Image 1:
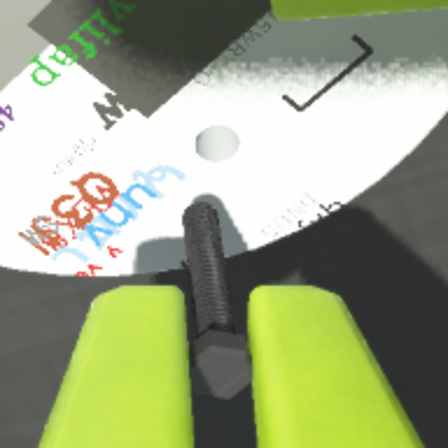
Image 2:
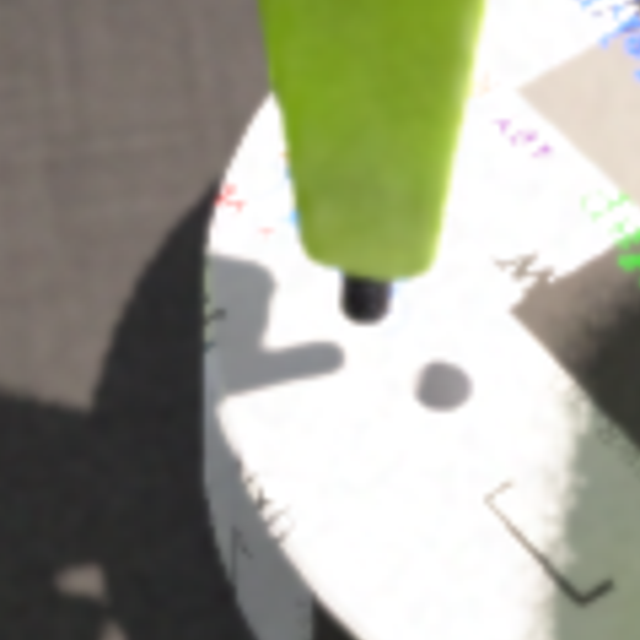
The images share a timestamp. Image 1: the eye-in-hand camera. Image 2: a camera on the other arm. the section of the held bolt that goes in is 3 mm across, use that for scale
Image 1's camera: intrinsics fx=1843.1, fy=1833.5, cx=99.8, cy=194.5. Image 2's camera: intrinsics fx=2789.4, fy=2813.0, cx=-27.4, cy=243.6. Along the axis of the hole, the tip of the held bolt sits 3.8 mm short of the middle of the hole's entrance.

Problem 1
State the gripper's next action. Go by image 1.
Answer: Shift the held bolt 2 mm right and 4 mm closer to the camera. Then slide it straight in.
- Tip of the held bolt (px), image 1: (199, 215)
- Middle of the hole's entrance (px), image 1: (217, 143)
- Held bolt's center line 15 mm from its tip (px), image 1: (215, 333)
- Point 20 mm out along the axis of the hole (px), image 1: (235, 299)
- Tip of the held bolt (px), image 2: (364, 307)
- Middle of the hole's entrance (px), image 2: (440, 386)
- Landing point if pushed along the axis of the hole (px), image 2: (361, 350)
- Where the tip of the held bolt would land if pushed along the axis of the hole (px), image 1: (197, 188)
